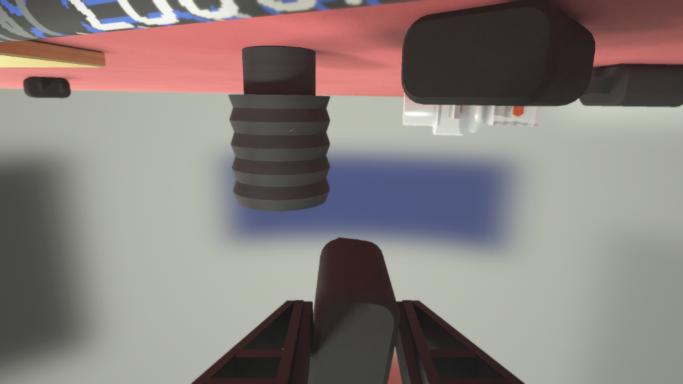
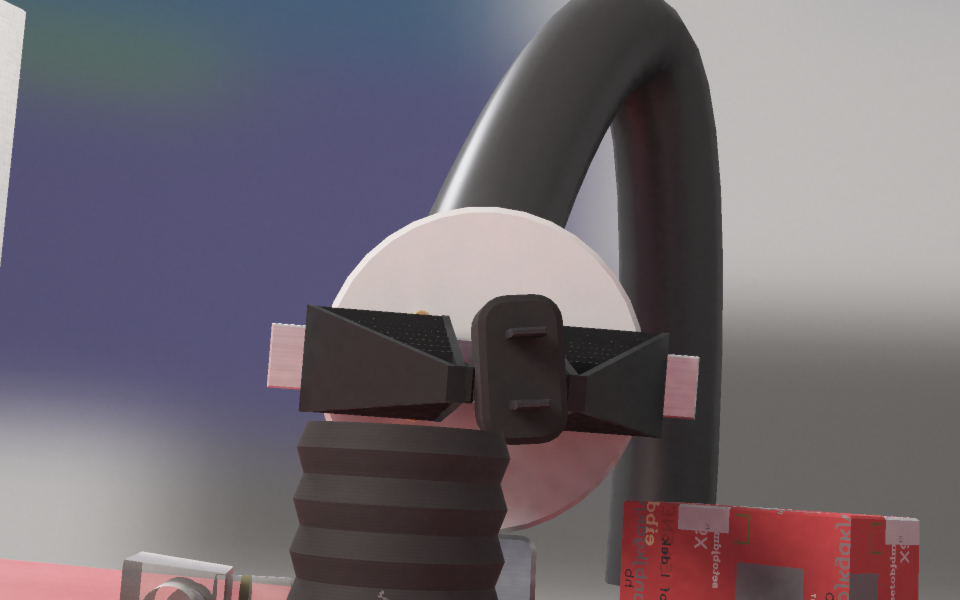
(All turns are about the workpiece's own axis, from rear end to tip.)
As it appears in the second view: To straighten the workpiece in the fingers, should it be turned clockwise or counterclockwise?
clockwise
